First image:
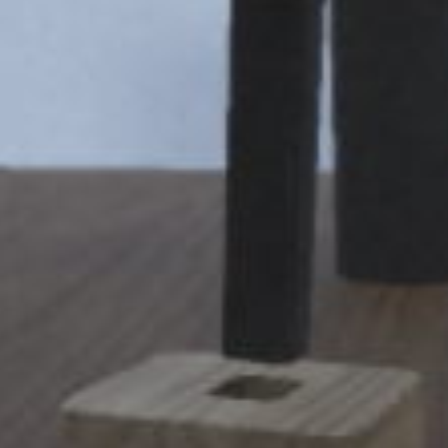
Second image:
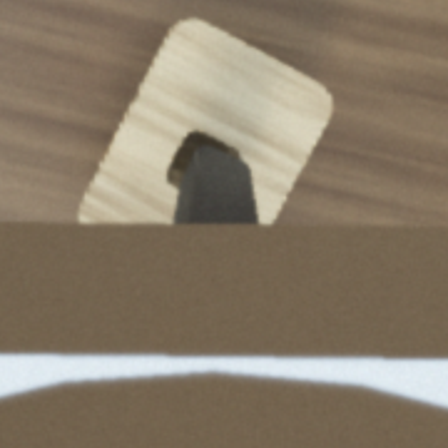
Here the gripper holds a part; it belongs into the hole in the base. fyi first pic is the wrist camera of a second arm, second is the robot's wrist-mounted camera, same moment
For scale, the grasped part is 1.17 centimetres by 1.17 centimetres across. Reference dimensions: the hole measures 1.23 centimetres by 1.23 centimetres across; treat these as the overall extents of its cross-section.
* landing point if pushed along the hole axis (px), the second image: (213, 176)
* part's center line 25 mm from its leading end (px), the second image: (214, 217)
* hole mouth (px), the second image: (203, 167)

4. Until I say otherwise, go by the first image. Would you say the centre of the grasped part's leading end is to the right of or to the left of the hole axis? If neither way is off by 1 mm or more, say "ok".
right

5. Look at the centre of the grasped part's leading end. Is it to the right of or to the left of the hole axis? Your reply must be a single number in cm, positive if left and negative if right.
-0.16
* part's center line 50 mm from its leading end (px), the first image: (277, 26)
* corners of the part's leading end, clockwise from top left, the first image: (216, 356), (244, 337), (312, 347), (288, 367)

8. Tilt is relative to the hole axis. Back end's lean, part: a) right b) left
a

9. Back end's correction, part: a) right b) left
b

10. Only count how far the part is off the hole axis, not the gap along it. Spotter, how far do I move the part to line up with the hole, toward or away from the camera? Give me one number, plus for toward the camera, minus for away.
+2.0 mm

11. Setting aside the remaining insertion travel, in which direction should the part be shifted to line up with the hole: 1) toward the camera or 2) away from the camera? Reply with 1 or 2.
1
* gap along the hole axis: 0.53 cm
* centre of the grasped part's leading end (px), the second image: (214, 180)

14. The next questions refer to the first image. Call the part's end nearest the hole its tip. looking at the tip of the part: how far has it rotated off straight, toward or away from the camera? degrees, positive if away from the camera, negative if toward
+3.4°
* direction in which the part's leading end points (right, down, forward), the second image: [0.01, -0.21, 0.98]
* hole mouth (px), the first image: (257, 387)
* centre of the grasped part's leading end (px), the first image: (265, 351)
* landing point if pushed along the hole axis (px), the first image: (267, 383)
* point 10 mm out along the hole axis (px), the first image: (254, 326)

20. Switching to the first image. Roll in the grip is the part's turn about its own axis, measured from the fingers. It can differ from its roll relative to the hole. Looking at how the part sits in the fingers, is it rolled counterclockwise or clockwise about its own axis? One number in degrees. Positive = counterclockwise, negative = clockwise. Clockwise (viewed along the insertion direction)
-24.3
